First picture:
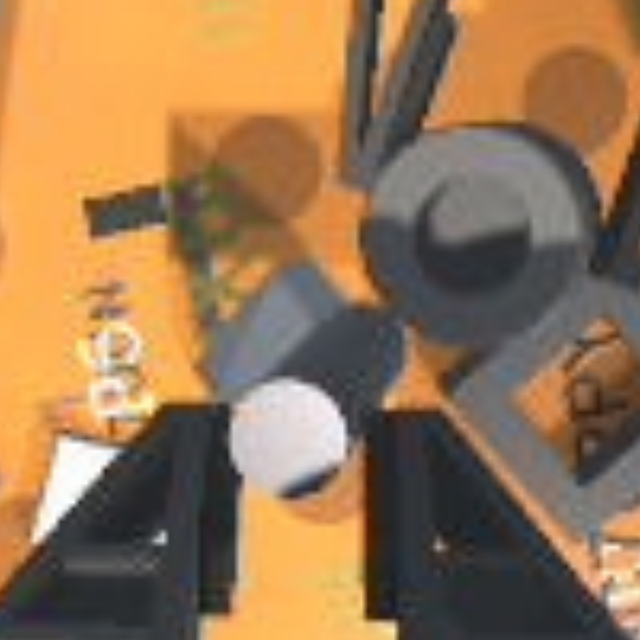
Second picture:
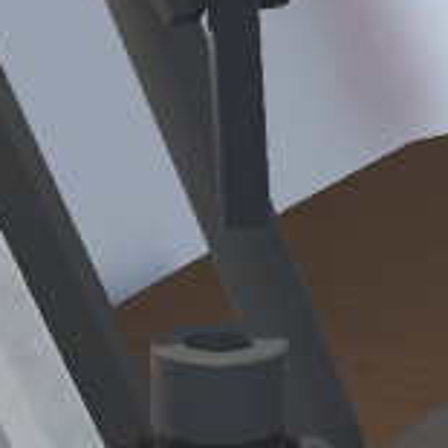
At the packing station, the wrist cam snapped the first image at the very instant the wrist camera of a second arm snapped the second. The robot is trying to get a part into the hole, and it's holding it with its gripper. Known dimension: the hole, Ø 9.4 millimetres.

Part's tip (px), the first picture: (361, 348)
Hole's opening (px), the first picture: (470, 236)
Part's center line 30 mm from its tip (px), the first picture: (306, 416)
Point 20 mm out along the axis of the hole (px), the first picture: (435, 254)
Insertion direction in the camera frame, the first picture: [0.17, -0.13, 0.98]
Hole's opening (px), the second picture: (219, 341)
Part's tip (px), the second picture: (246, 223)
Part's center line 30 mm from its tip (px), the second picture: (232, 3)
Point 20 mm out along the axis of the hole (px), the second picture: (219, 189)
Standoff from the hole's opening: 14.0 mm
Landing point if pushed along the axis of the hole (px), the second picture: (245, 322)
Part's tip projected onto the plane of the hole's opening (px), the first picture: (390, 329)

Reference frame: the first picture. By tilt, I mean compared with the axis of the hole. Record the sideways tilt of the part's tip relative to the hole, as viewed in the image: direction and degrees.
Left, 3°

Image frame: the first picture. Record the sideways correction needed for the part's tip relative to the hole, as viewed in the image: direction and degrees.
Right, 3°

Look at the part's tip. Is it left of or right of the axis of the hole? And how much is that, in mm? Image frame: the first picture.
Left, 6.4 mm

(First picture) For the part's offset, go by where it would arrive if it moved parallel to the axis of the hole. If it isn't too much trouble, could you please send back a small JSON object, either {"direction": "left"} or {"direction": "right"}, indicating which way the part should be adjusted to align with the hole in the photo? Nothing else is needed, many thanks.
{"direction": "right"}

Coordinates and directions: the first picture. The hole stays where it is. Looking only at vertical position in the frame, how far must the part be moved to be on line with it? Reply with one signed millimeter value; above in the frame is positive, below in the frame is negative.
+7.5 mm

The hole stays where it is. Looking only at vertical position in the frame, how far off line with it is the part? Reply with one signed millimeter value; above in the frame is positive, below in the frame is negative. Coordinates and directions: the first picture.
-7.5 mm

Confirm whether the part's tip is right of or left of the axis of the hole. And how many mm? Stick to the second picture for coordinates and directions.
Right, 3.5 mm
